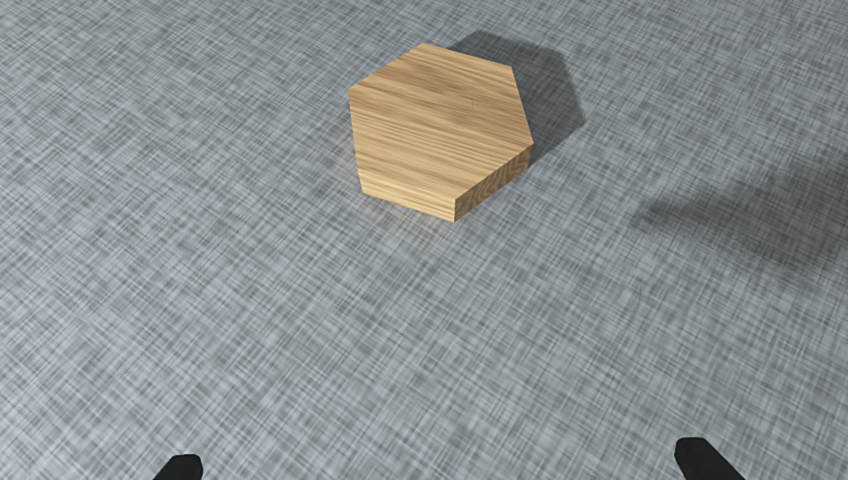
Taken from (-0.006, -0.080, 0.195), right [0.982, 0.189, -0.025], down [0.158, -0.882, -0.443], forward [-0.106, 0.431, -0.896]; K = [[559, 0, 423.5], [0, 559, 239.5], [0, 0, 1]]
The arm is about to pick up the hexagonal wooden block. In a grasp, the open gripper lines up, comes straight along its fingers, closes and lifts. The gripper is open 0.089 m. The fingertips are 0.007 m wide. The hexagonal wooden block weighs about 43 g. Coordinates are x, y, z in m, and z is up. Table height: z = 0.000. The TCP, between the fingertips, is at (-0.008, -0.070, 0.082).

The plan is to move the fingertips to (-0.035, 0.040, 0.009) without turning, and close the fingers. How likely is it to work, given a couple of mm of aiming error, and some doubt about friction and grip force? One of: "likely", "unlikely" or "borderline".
borderline
